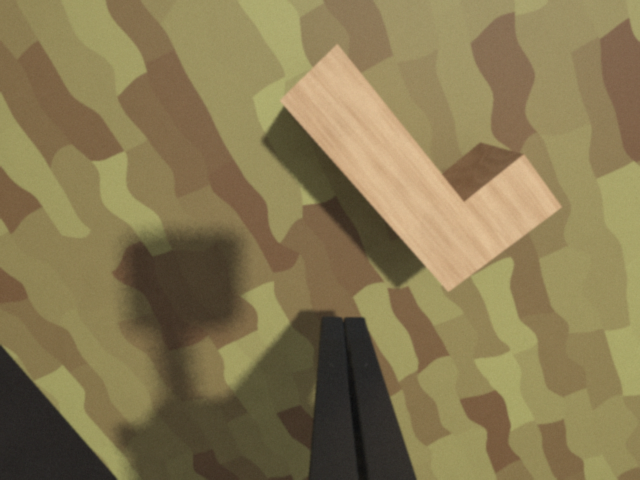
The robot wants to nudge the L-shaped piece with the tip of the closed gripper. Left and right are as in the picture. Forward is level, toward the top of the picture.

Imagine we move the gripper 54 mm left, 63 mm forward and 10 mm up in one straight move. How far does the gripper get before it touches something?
All the way

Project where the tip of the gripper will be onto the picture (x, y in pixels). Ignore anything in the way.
(150, 161)

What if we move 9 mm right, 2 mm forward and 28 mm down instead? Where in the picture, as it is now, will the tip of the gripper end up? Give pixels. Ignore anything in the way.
(361, 296)

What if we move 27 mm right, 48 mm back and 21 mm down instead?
(400, 406)
